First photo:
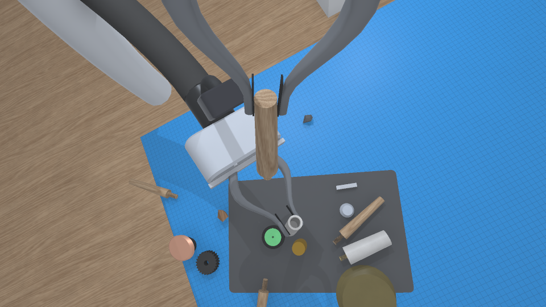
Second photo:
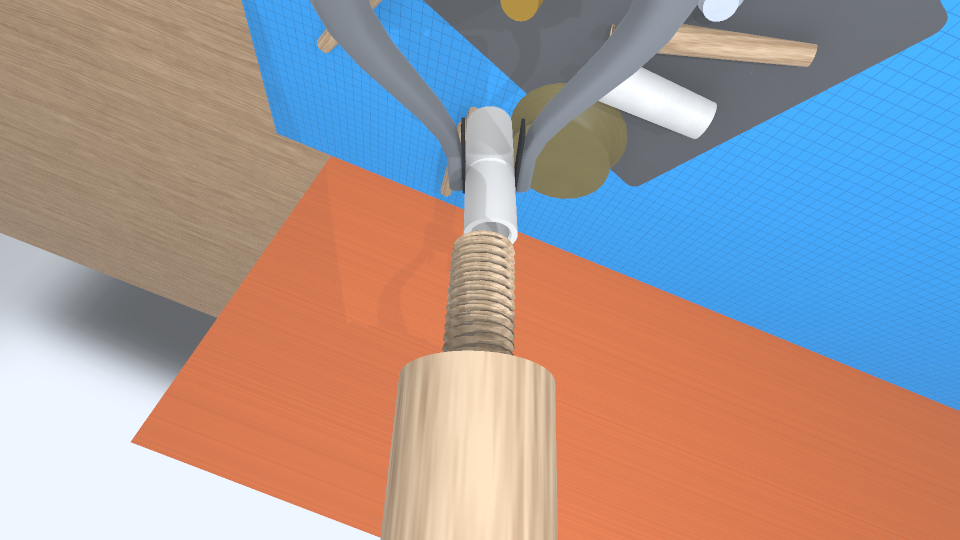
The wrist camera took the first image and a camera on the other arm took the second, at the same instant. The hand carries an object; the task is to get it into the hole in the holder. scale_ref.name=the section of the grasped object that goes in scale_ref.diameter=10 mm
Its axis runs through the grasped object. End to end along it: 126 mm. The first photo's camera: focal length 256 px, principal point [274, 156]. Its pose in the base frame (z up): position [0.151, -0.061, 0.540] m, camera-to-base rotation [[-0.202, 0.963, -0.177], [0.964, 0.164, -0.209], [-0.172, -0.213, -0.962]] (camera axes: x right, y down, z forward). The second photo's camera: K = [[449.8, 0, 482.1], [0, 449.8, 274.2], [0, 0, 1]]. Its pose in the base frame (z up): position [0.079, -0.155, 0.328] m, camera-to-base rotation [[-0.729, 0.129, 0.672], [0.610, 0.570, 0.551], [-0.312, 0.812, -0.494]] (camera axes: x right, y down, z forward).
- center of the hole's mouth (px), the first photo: [295, 222]
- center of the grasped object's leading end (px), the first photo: [267, 175]
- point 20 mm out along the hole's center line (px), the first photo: [297, 218]
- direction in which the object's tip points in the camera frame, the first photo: [-0.02, 0.41, 0.91]
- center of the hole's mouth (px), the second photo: [490, 235]
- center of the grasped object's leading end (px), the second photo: [483, 248]
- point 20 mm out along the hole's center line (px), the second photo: [491, 292]
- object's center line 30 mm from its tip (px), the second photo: [473, 447]
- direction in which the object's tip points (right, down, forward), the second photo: [0.04, -0.83, 0.56]
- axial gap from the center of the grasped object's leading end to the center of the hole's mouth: 41.5 mm
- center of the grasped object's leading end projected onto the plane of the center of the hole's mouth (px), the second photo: [483, 86]
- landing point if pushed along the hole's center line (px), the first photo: [266, 188]
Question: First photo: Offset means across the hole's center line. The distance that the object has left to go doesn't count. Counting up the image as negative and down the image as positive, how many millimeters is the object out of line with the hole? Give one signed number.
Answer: -38.3 mm
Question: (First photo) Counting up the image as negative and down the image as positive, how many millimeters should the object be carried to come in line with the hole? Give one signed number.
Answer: +38.3 mm
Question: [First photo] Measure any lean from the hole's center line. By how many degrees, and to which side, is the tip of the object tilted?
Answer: 3° to the right
